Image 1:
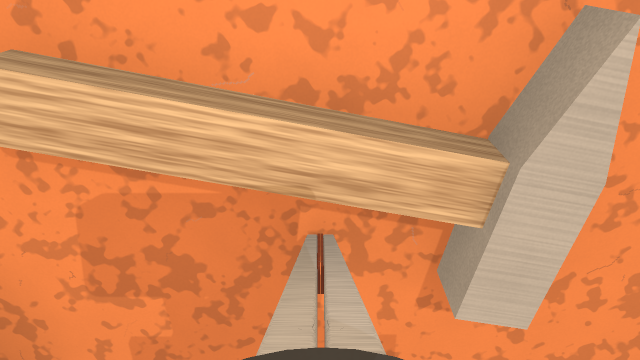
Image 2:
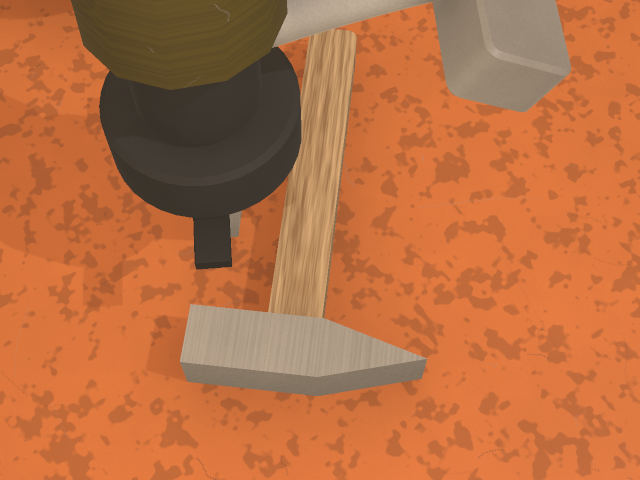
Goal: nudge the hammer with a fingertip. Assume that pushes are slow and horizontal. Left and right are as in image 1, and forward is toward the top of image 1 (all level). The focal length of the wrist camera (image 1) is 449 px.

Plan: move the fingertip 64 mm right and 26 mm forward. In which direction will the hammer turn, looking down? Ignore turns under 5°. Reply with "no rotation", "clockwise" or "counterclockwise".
no rotation

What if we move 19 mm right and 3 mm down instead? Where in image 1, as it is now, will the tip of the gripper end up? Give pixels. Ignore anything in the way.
[375, 241]
